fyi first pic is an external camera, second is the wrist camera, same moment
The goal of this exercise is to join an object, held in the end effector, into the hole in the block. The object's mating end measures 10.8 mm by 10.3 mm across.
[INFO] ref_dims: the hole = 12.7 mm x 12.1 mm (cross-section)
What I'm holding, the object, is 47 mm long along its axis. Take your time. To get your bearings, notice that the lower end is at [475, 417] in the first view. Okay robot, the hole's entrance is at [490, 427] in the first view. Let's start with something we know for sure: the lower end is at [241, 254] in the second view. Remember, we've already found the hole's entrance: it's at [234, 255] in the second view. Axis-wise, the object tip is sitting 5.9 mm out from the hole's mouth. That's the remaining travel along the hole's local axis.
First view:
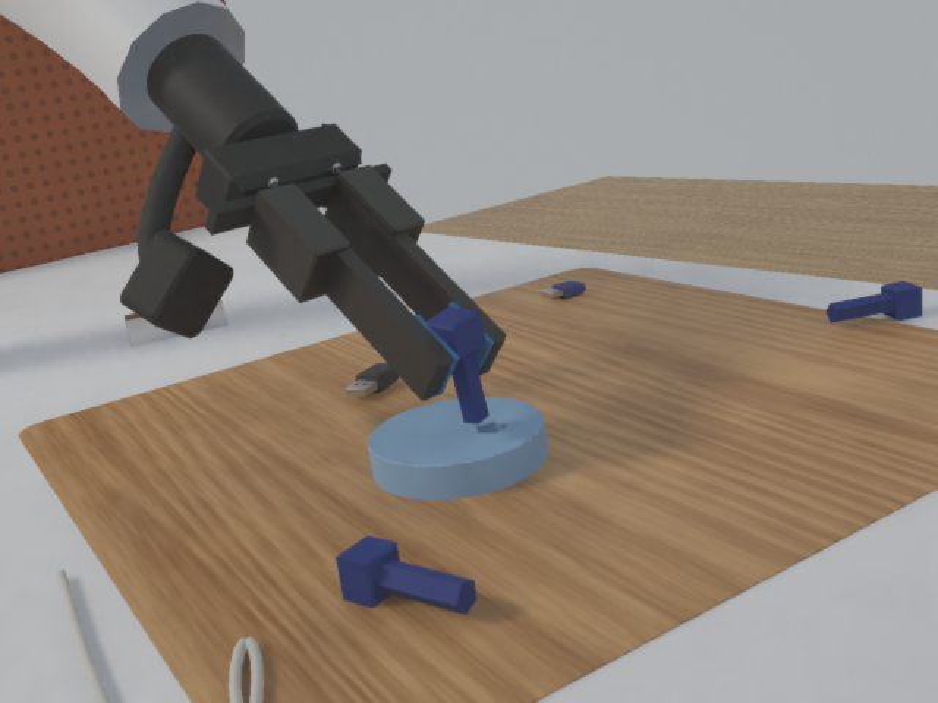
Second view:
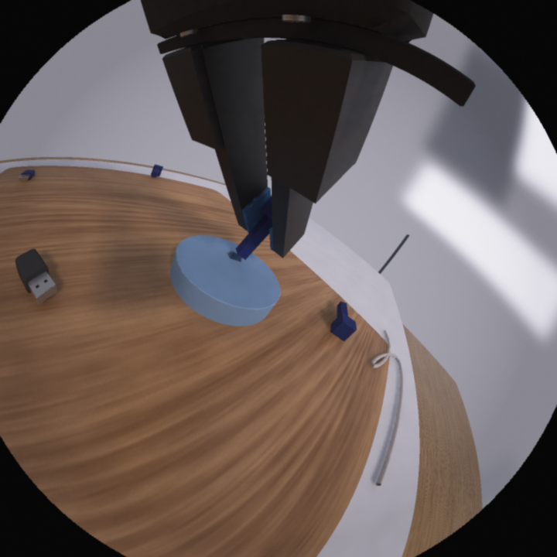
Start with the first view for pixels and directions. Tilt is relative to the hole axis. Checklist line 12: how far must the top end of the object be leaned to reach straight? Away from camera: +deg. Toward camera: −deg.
10°

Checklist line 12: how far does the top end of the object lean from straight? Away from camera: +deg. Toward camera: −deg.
-10°

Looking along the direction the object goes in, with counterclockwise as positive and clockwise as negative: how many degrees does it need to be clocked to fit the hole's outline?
11°

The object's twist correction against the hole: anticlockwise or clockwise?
The twist correction is anticlockwise.

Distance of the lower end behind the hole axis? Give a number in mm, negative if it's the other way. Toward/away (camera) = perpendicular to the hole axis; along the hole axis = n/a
-1.9

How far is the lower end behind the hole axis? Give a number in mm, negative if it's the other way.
-1.9

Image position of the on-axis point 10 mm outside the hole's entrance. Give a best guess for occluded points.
[487, 404]

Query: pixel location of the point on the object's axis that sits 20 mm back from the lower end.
[465, 375]

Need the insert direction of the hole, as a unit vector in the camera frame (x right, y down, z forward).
[0.13, 0.95, 0.29]

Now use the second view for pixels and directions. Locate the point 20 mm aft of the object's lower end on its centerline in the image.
[260, 232]

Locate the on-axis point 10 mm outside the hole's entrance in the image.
[240, 244]

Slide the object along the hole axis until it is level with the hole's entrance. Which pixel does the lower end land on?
[238, 260]

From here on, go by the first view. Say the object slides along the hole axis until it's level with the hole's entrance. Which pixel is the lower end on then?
[477, 430]

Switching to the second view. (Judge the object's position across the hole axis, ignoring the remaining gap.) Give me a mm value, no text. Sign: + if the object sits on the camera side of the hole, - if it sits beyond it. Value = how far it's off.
4.5

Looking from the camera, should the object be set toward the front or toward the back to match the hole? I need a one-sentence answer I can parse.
It should be set toward the back.
